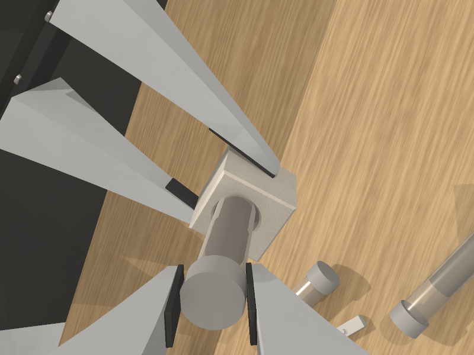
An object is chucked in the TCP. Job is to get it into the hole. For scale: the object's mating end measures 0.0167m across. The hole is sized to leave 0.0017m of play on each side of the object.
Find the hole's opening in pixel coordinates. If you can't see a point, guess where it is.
(235, 218)
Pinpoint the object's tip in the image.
(236, 210)
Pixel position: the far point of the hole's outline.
(232, 237)
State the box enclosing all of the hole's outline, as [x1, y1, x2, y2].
[213, 198, 258, 237]
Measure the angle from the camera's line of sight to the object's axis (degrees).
24
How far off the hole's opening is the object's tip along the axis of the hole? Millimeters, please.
1.2 mm
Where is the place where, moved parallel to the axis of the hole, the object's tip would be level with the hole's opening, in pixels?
(236, 208)
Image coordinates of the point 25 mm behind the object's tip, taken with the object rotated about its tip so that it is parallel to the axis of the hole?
(229, 243)
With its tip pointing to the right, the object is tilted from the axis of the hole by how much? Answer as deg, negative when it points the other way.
2
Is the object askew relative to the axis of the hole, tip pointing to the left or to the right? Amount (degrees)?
2 degrees right
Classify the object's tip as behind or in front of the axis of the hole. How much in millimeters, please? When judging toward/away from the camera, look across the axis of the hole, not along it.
4.7 mm in front
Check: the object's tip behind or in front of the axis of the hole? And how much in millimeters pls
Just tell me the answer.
4.7 mm in front
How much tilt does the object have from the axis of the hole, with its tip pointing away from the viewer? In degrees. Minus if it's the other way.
8
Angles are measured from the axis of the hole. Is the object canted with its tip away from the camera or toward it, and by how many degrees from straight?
Tip away from the camera, 8°
